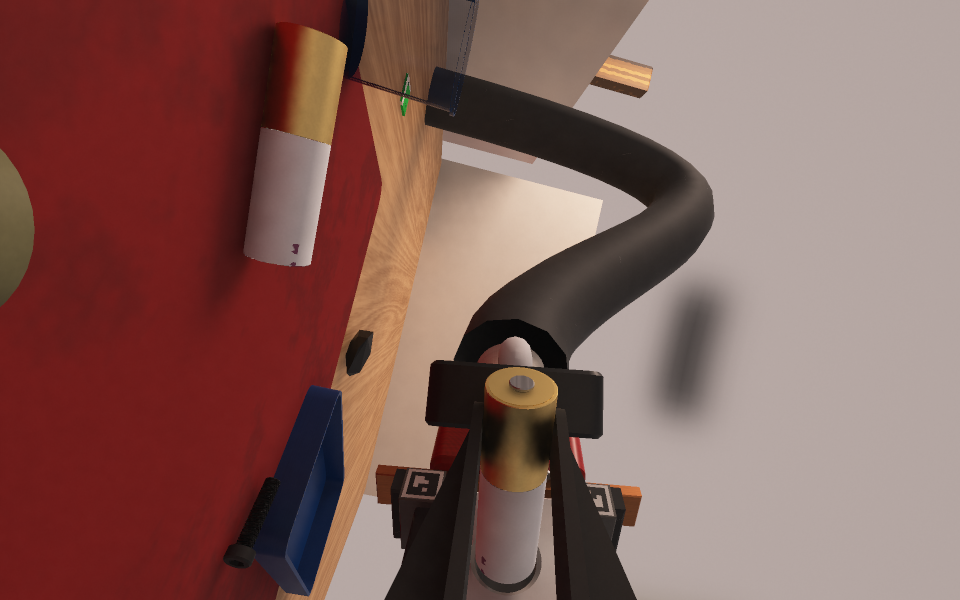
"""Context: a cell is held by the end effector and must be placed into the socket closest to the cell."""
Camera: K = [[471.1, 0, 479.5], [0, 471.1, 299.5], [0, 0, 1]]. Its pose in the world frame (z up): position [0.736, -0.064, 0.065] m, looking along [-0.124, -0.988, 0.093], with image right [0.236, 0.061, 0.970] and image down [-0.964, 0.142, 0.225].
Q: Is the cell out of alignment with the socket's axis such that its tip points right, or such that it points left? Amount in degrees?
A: 0 deg

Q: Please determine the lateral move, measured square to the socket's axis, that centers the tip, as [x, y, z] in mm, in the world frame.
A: [0.1, -0.2, 0.2]

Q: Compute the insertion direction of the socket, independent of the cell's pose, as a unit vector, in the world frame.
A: [-0.90, -0.39, 0.21]

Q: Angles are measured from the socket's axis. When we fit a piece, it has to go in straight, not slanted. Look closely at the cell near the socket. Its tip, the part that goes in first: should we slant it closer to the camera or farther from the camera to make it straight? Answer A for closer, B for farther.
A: B

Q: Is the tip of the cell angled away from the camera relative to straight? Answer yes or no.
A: no
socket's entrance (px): [505, 557]
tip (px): [505, 555]
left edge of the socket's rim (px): [475, 553]
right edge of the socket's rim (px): [536, 562]
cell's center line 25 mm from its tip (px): [510, 502]
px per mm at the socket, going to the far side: 2.8
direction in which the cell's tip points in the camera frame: [-0.04, 0.92, 0.40]
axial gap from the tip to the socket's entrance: 1.5 mm
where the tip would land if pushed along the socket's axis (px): [505, 558]
